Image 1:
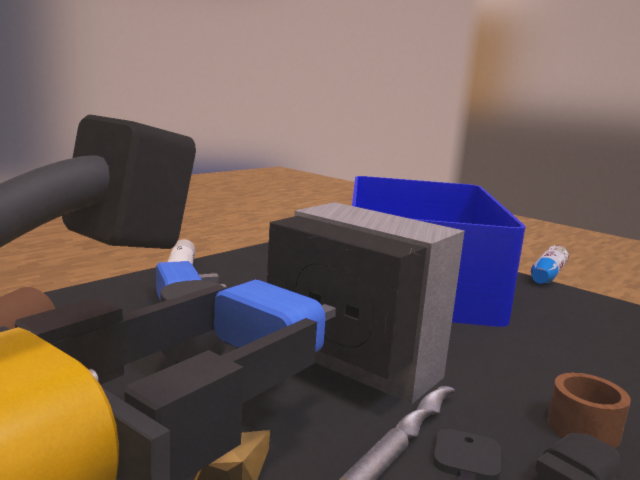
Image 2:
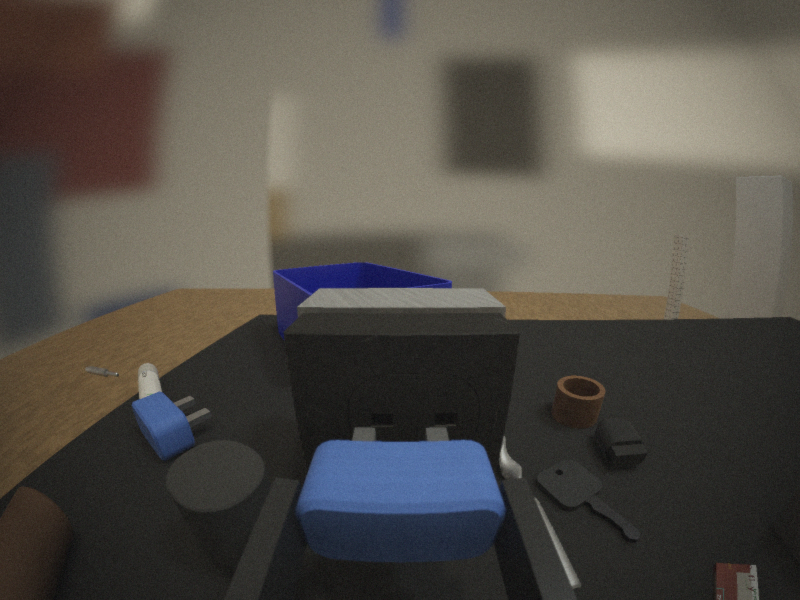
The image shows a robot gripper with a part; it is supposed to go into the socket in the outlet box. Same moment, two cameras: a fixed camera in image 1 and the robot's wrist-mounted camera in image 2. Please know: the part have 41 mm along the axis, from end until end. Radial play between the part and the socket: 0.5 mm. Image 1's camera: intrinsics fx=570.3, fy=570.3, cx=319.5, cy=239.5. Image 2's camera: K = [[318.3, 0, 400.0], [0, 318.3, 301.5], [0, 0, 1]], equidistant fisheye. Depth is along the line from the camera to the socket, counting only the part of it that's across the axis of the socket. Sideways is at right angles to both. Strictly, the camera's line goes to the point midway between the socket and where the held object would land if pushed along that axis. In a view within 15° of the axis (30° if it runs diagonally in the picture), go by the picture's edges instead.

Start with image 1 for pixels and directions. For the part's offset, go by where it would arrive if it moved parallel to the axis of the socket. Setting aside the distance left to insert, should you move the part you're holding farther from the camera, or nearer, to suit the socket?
Nearer
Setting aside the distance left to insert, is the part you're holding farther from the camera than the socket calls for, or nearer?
Farther
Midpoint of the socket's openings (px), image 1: (332, 305)
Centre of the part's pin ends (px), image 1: (311, 303)
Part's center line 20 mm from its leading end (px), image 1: (283, 315)
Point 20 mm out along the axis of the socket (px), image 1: (305, 317)
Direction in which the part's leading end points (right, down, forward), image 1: [0.61, -0.17, 0.78]
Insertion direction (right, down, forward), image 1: [0.61, -0.17, 0.78]
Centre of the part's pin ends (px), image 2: (400, 432)
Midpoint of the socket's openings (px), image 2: (414, 420)
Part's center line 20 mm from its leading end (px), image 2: (400, 476)
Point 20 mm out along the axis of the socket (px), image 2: (416, 458)
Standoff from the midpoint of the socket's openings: 10.2 mm
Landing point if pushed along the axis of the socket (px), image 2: (400, 414)
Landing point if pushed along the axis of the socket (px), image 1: (324, 297)
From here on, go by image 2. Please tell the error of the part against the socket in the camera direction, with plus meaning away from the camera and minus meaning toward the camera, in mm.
-2.8 mm
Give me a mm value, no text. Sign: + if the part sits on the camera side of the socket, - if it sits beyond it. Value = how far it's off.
2.8
